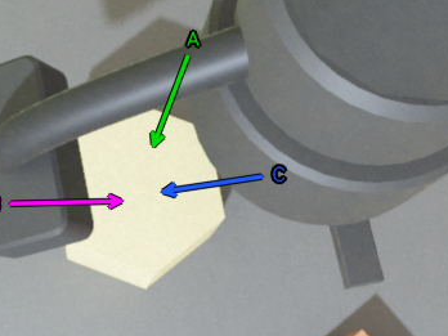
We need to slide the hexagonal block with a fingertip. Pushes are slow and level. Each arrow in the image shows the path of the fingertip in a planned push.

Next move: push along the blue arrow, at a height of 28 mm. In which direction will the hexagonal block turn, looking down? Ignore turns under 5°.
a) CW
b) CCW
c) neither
c
